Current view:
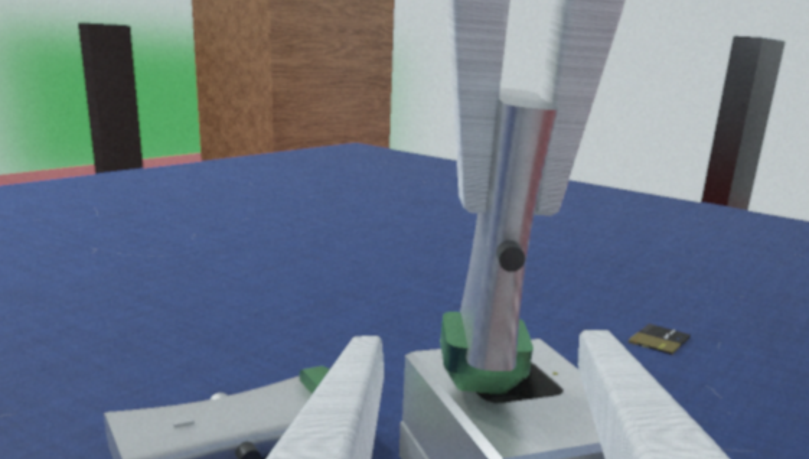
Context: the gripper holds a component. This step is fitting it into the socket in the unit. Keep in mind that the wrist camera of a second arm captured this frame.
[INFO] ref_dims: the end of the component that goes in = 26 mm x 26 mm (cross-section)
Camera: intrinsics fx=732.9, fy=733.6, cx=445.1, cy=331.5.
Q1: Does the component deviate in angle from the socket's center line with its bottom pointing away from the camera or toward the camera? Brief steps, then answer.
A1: If it were straight, the component would be seen about 64° from end-on
It's seen about 62° from end-on
Its top leans 64 - 62 = 2° toward the camera, so its bottom points away from the camera
Answer: away
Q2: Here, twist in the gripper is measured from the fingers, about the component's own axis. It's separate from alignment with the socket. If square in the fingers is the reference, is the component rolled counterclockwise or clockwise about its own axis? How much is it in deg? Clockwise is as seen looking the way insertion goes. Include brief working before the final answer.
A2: Across its bottom, its midline runs from (454, 378) to (505, 381)
Square in the fingers, that would run from (454, 378) to (504, 381)
So it's rolled about 2° clockwise
Answer: clockwise, 2 degrees
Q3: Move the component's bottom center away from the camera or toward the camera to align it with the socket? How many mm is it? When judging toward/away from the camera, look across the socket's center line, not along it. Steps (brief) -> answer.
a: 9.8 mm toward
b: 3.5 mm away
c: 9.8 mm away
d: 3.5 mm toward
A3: Bottom at (479, 379), socket at (509, 379)
Gap along the axis ≈ 3.6 mm
Pushed straight in, it lands at (478, 389)
Its miss has a component of 13.3 px toward the camera
Scale that way ≈ 1.36 px/mm
Offset = 13.3 / 1.36 = 9.8 mm
Answer: c
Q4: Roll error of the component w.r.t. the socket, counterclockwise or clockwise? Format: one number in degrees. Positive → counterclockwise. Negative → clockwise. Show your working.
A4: Across its bottom, its midline runs from (454, 378) to (505, 381)
Matched to the socket, that would run from (456, 382) to (502, 377)
So it's rolled about 18° clockwise
Answer: -18
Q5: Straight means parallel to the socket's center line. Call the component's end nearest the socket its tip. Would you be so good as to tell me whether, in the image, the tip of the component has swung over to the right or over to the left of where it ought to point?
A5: It has swung 3° over to the left.
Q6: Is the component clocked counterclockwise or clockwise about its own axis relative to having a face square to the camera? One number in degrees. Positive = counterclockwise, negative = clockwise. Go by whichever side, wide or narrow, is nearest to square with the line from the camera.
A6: 10
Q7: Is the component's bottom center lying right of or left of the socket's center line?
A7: left
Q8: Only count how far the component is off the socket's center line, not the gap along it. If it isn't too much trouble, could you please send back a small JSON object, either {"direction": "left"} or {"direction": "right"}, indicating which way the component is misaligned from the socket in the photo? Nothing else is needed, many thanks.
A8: {"direction": "left"}
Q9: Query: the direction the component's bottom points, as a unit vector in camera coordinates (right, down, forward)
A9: [-0.11, 0.91, 0.41]
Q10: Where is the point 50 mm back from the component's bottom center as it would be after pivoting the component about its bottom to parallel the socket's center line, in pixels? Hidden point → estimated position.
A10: (493, 224)
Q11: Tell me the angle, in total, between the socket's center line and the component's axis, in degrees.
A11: 3 degrees
